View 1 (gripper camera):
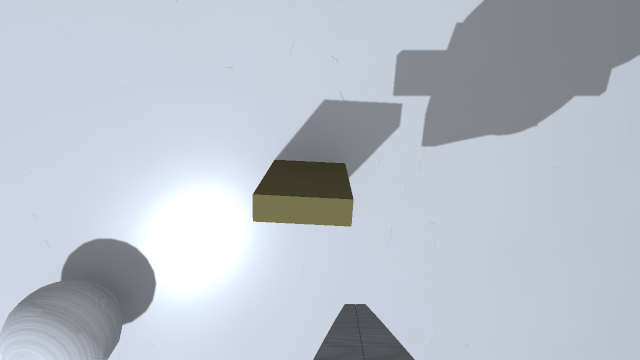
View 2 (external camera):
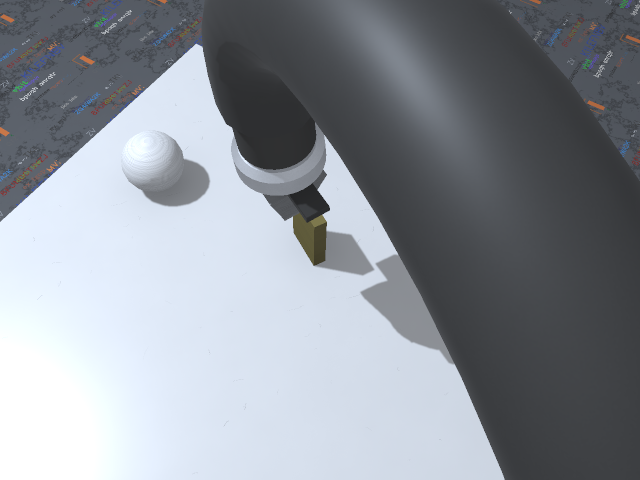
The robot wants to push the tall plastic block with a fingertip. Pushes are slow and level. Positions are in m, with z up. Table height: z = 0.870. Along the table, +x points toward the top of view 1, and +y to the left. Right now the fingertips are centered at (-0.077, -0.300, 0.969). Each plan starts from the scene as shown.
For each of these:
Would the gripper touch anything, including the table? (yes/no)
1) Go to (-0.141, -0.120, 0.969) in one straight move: no
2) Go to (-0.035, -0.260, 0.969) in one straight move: no
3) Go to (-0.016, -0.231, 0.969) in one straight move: no
